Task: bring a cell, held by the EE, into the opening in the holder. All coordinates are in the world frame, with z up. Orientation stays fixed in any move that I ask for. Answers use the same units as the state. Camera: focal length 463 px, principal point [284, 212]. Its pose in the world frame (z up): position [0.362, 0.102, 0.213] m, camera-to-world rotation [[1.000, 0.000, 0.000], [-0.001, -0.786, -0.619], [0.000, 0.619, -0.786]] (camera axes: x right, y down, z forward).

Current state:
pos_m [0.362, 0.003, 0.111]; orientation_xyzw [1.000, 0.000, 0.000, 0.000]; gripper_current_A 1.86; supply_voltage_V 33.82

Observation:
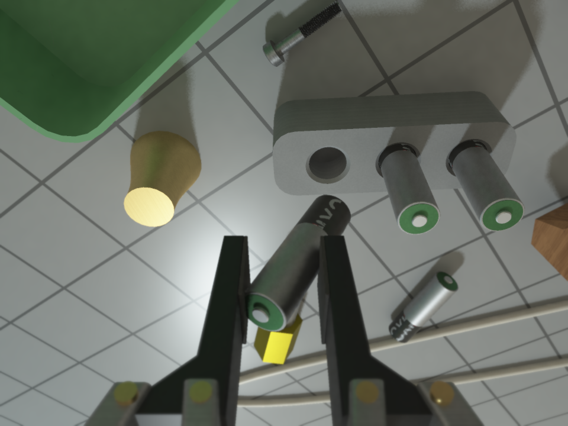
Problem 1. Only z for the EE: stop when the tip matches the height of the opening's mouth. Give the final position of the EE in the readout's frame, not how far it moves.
[0.362, 0.003, 0.081]
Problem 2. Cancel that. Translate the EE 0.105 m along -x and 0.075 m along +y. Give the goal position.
[0.257, 0.078, 0.111]
